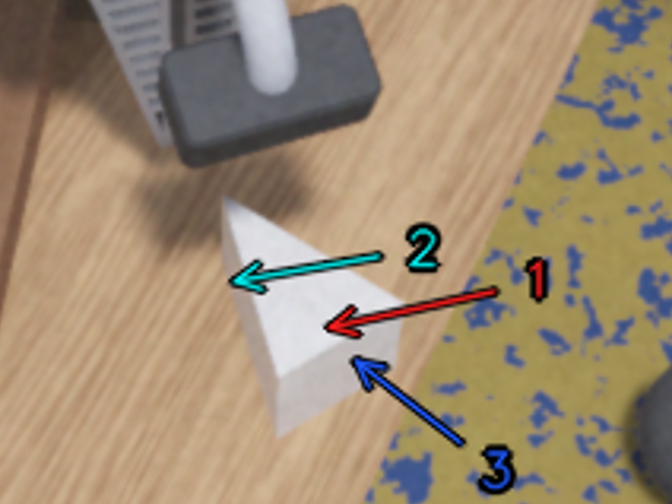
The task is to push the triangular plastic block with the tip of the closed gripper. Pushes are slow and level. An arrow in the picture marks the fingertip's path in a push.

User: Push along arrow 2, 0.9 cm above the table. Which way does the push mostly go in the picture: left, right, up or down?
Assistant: left

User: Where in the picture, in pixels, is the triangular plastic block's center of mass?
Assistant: (298, 323)

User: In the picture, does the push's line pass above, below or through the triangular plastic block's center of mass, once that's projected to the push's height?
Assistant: Above it

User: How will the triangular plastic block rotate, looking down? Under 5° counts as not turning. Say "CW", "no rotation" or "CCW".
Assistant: CCW
